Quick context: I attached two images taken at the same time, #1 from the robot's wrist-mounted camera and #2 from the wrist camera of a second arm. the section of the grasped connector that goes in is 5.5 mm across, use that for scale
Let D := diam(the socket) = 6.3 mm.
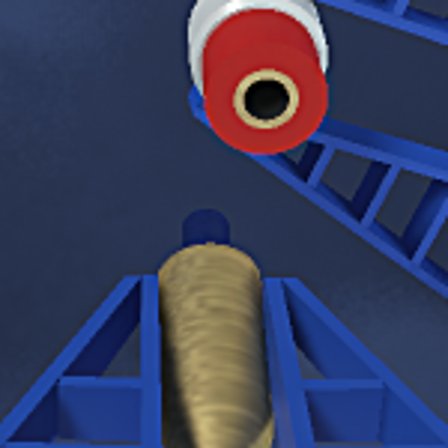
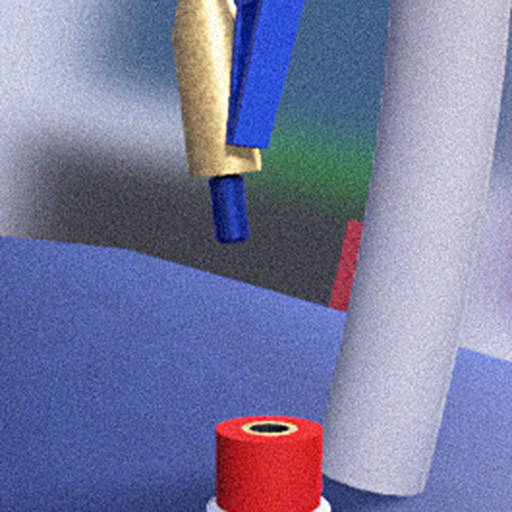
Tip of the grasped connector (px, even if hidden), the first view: [205, 223]
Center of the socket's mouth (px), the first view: [266, 99]
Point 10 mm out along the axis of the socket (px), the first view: [272, 133]
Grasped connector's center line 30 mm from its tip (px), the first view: [213, 406]
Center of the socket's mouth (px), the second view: [269, 428]
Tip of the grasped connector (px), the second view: [233, 242]
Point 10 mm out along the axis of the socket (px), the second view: [270, 365]
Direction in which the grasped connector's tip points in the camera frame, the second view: [0.12, 0.98, 0.17]
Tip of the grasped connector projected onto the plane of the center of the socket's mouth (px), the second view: [233, 416]
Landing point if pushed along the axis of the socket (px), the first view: [197, 114]
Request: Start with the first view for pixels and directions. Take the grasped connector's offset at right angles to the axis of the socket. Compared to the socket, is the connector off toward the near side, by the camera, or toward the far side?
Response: Toward the far side, 0.9 mm.
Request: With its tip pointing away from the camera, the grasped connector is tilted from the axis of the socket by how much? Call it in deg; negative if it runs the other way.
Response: -7
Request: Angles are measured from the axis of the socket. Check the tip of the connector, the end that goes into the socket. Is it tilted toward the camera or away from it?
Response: Toward the camera
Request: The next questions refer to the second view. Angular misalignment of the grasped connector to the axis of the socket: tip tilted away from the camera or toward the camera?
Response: Away
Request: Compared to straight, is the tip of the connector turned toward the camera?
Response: No
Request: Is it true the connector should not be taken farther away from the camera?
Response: Yes
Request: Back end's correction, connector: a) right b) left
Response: a
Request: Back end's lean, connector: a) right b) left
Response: b
